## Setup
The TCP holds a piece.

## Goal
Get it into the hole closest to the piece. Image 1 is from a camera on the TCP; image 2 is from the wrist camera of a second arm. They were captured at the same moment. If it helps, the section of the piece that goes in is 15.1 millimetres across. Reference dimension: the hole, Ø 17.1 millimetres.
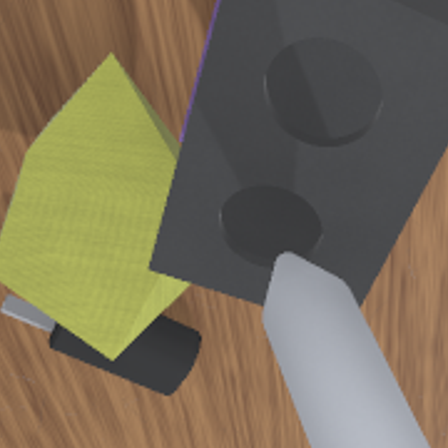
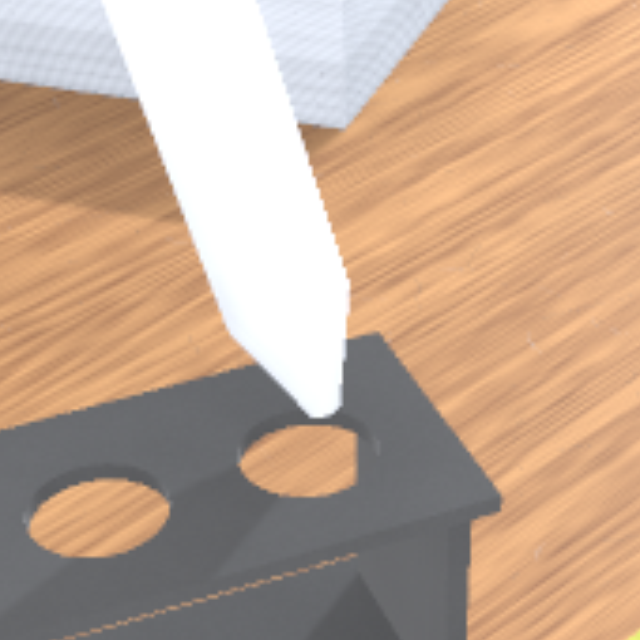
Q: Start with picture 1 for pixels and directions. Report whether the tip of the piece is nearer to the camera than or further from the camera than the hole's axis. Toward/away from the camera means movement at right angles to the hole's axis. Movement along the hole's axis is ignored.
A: further
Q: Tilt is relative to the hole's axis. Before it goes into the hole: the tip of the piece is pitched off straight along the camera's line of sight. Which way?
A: Away from the lens
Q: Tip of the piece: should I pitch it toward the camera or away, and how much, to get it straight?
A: Toward, 7.8°
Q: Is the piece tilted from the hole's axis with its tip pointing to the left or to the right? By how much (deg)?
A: left, 19.6°
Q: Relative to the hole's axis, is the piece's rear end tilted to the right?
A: yes
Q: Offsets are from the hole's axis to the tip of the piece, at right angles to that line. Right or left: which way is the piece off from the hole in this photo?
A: It's off to the right.
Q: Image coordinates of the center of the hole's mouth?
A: (270,228)
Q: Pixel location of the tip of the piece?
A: (286,261)
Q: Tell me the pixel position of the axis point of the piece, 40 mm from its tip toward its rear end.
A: (359,425)
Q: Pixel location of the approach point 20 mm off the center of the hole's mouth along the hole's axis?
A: (256,312)
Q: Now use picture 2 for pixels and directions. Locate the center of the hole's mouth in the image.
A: (307,451)
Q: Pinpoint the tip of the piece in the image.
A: (325,410)
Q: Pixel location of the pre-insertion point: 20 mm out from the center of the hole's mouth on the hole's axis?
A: (299,305)
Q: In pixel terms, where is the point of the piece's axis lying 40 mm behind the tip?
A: (206,78)
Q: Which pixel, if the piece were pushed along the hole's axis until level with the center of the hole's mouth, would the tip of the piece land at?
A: (325,424)
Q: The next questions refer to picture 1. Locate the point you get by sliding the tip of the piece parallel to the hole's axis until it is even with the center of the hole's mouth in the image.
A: (287,253)
